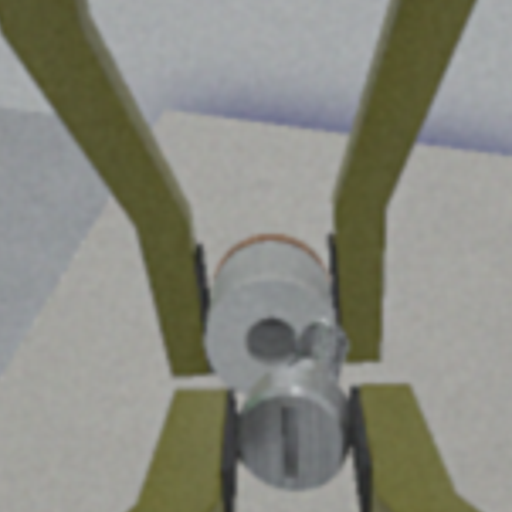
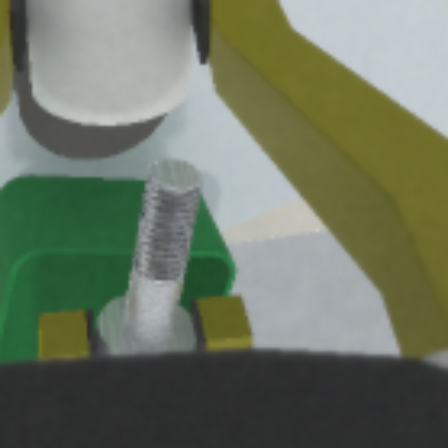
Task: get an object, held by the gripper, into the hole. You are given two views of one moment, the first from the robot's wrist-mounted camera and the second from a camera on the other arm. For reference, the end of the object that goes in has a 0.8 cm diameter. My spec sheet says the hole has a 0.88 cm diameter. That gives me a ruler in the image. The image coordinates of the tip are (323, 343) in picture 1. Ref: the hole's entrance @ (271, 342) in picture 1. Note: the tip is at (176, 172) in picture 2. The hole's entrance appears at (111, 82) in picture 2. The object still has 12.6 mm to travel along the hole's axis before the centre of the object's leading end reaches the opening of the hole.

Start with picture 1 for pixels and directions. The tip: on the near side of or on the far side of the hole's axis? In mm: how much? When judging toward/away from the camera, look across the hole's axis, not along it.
near side, 5 mm
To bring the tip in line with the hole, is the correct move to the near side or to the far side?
far side
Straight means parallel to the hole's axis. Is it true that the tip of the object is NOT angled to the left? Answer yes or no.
yes
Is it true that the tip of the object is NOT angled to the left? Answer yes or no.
yes
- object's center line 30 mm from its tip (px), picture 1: (295, 427)
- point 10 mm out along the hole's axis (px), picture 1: (271, 366)
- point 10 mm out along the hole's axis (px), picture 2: (114, 143)
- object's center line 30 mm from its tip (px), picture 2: (145, 340)
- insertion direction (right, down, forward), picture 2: [-0.02, -0.91, -0.42]
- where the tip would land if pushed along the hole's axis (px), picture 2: (175, 95)
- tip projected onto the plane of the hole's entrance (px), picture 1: (320, 313)
